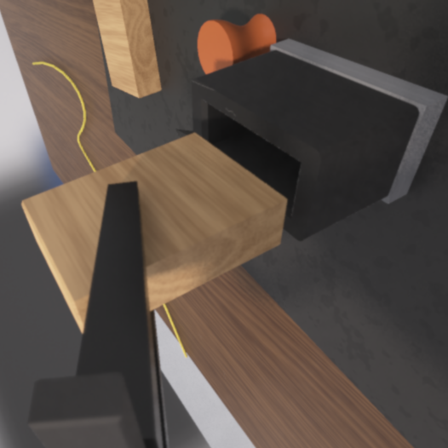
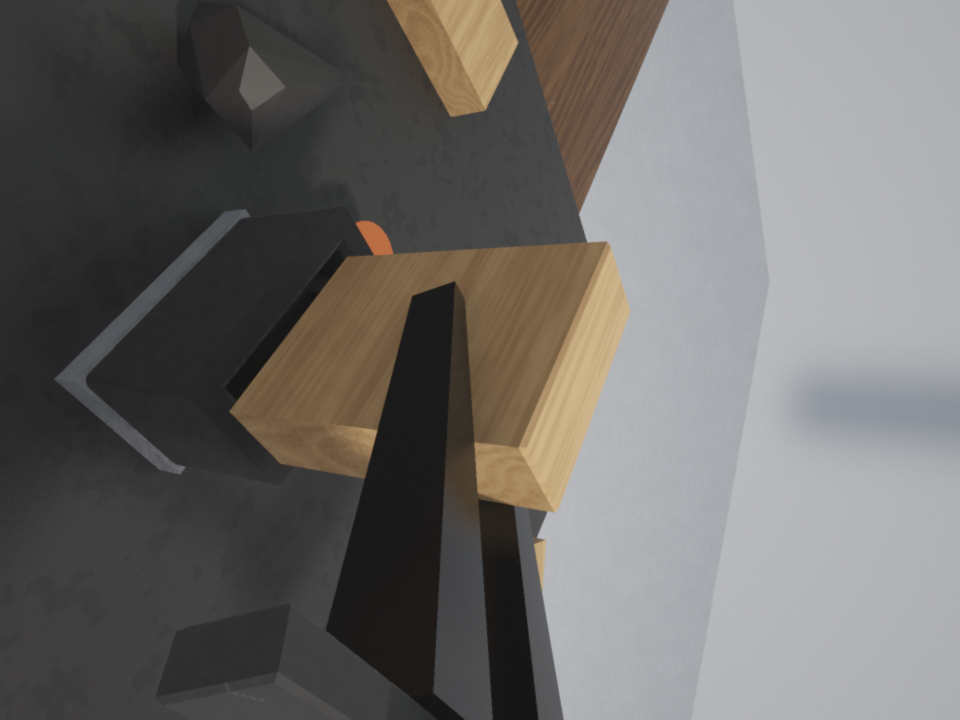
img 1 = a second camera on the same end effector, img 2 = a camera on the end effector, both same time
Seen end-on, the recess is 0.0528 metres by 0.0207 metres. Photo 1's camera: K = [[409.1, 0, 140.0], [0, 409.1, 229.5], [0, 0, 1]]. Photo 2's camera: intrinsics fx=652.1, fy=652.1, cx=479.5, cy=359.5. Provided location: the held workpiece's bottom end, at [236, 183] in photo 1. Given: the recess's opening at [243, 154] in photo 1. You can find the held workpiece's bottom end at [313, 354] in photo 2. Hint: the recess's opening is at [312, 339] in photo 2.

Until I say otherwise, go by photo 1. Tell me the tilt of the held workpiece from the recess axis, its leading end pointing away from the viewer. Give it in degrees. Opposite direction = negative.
0
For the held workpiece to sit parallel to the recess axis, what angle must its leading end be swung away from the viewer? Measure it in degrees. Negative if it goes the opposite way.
0
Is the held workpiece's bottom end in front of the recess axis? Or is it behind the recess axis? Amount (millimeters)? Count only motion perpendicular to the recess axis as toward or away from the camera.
3.9 mm in front
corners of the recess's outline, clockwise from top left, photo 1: [203, 104], [296, 164], [288, 212], [204, 147]
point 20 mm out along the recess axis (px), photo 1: [199, 173]
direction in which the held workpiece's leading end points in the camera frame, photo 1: [0.88, -0.40, 0.27]
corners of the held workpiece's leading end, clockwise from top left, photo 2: [344, 261], [377, 311], [278, 458], [231, 410]
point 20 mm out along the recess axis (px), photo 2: [368, 341]
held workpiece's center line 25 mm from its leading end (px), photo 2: [390, 358]
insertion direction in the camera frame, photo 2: [-0.85, -0.04, 0.53]
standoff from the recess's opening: 9.8 mm
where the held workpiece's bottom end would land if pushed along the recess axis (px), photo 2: [286, 353]
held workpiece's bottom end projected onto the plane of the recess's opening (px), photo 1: [257, 173]
